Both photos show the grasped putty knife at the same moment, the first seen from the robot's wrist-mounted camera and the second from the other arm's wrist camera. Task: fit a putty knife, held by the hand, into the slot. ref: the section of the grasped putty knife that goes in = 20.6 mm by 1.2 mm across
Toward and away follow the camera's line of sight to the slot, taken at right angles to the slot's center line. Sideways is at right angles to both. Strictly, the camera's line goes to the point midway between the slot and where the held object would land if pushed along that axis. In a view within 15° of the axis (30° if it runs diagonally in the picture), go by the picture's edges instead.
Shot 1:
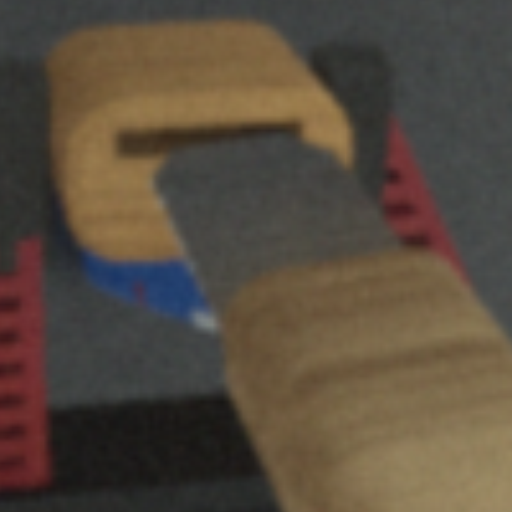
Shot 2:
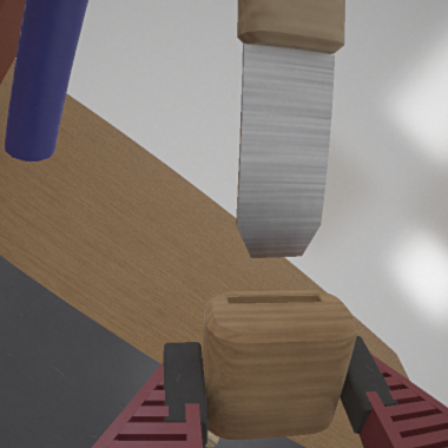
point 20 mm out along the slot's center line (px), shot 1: (246, 203)
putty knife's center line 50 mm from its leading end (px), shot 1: (345, 337)
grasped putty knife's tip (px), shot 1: (227, 143)
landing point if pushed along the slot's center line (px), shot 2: (272, 292)
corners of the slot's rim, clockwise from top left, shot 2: (226, 295), (317, 294), (322, 301), (228, 302)
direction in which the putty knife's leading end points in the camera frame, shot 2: [-0.02, 0.90, 0.43]
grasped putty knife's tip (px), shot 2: (276, 256)
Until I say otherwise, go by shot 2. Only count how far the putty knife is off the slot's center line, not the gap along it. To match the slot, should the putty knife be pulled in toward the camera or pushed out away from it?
Pulled in
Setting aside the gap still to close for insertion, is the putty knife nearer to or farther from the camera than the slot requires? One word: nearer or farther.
farther
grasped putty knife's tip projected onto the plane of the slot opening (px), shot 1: (210, 116)
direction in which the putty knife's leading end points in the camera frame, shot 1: [-0.27, -0.47, 0.84]
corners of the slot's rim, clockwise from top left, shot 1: (114, 132), (302, 121), (301, 149), (114, 161)
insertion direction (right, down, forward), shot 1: [-0.27, -0.47, 0.84]
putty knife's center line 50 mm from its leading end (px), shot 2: (290, 37)
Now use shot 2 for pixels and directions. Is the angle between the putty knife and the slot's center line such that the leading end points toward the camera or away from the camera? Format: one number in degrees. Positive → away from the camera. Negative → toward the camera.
0
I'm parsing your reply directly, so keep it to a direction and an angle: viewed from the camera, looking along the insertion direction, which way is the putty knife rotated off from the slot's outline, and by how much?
counterclockwise 6°
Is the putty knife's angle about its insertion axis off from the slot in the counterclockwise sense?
Yes.
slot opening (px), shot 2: (275, 298)
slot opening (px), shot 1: (209, 141)
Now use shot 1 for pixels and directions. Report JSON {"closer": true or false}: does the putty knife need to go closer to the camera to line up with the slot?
{"closer": false}
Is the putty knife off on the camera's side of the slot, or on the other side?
the camera's side
